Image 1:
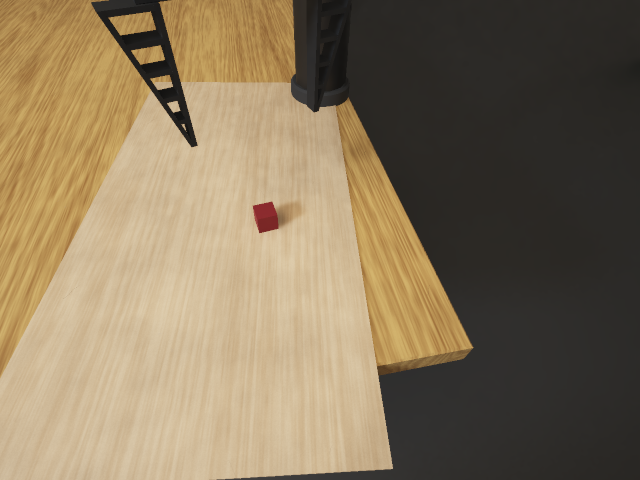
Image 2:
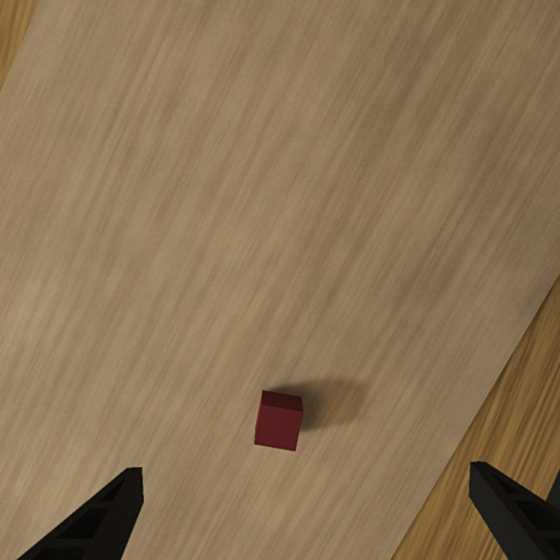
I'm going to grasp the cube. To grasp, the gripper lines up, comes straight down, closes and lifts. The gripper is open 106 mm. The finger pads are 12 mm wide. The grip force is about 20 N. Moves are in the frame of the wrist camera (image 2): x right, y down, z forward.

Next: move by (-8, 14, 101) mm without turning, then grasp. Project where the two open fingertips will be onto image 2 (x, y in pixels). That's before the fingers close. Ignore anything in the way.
(176, 439) and (386, 435)

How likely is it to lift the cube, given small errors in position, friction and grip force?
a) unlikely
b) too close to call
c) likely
c

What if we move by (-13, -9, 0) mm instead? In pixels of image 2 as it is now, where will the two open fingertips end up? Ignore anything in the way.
(102, 458) and (428, 452)

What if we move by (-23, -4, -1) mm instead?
(72, 473) and (400, 468)

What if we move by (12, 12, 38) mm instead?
(198, 479) and (467, 474)

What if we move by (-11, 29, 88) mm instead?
(165, 477) and (385, 473)

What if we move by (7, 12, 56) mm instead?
(191, 465) and (440, 461)

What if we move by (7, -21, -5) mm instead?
(162, 423) and (496, 417)

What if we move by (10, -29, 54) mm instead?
(199, 368) and (450, 365)
